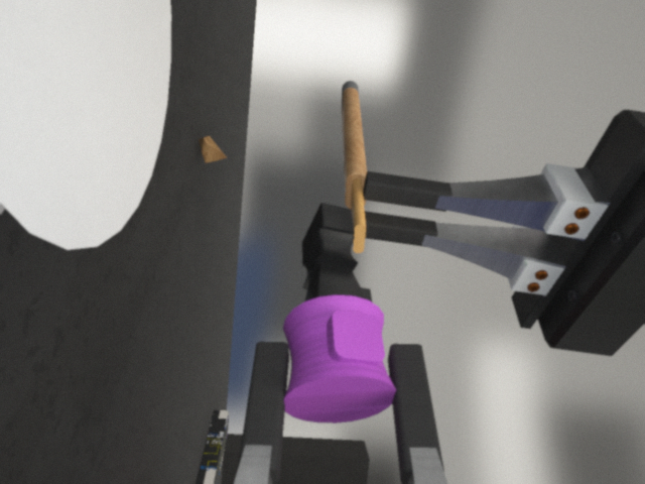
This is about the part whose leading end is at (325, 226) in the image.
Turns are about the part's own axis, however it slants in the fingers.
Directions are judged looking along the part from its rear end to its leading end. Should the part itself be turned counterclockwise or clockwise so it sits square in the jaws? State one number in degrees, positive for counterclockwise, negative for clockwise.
19
